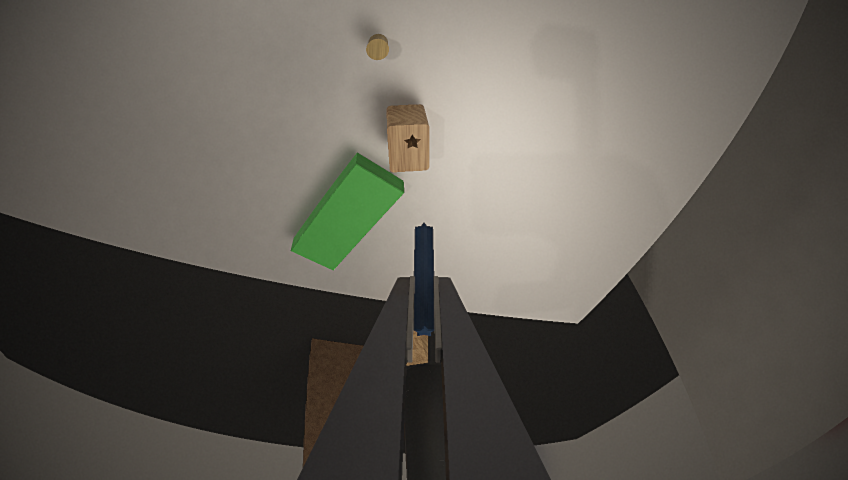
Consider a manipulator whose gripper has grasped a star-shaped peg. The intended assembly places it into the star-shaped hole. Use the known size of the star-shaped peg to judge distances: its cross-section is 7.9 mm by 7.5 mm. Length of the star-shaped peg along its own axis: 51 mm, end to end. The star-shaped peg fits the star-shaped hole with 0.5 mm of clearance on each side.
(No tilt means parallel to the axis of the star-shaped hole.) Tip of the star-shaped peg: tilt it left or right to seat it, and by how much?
Left by 6°

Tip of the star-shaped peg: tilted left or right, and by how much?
Right by 6°

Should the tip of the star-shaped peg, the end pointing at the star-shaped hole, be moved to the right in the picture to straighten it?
No

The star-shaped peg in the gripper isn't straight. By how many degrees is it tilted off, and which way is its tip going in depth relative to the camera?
3°, tip toward the camera

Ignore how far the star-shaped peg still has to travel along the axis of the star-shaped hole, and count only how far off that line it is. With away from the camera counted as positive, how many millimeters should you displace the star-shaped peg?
-5 mm

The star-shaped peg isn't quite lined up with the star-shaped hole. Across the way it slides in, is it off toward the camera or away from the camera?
away

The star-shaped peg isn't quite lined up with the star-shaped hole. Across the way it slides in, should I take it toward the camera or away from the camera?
toward
